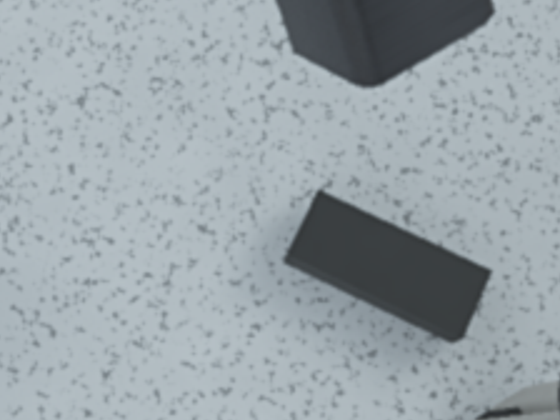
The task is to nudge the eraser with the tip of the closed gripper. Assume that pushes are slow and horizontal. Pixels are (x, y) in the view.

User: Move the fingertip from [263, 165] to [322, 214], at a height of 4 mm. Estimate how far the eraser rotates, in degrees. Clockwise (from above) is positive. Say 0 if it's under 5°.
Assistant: 0
